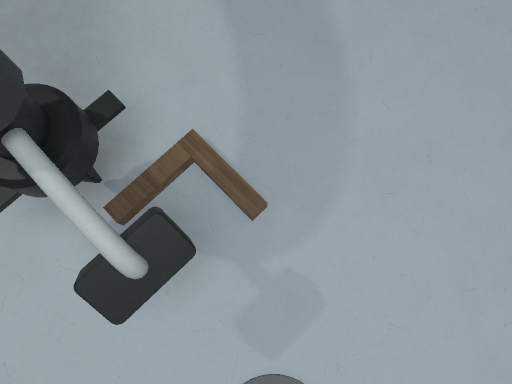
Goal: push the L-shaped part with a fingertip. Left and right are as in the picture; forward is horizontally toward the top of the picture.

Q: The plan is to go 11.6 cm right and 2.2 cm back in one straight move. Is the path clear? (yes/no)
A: no
